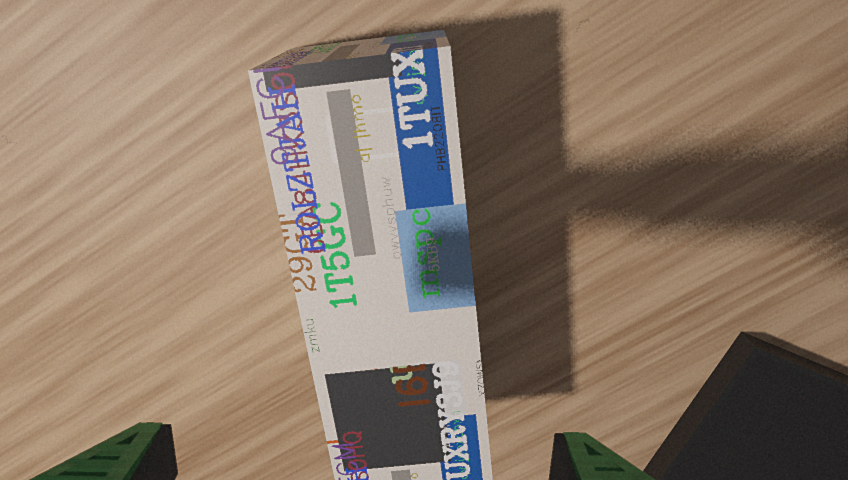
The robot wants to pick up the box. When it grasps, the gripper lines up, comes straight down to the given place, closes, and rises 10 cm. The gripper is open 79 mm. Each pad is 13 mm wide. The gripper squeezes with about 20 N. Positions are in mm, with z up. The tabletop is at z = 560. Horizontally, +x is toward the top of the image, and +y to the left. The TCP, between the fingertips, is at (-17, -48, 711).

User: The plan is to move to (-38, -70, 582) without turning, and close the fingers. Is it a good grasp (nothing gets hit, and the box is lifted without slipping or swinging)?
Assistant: No

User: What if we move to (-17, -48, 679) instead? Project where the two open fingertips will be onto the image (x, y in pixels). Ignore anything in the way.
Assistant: (219, 364) and (528, 372)

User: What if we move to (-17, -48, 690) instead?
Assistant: (208, 389) and (536, 397)

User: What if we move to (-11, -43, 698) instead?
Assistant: (168, 386) and (518, 395)
